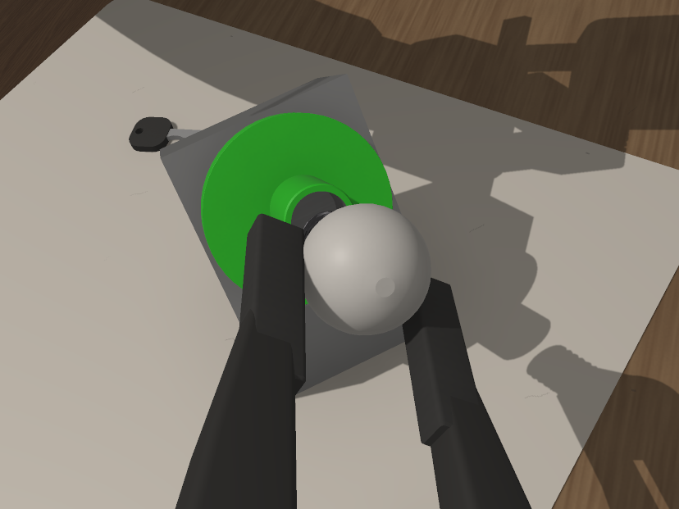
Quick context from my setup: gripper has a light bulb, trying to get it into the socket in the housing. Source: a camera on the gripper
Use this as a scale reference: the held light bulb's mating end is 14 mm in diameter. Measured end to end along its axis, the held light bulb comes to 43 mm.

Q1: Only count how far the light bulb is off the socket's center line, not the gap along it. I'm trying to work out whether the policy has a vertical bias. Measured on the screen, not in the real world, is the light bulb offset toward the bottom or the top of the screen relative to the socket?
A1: Bottom
